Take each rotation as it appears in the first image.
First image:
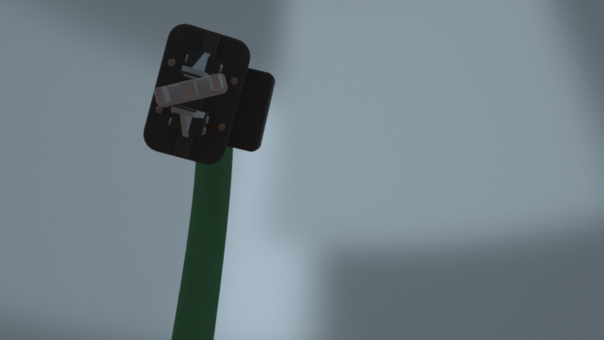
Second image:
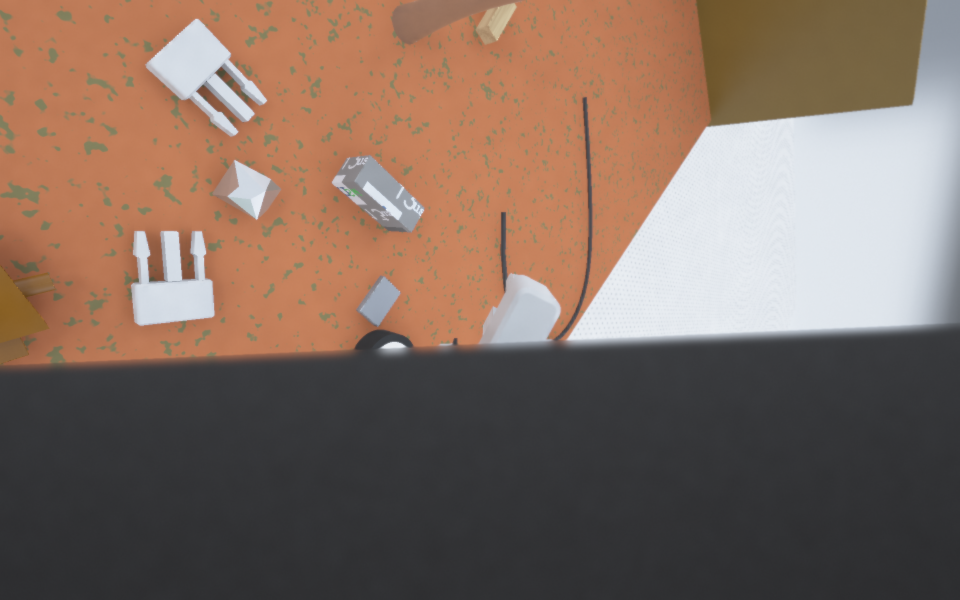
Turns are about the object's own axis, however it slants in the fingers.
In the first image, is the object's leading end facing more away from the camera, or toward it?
toward
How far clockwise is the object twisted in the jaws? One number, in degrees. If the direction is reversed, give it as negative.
-30
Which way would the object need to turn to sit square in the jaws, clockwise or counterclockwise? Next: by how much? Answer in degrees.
clockwise, 30°
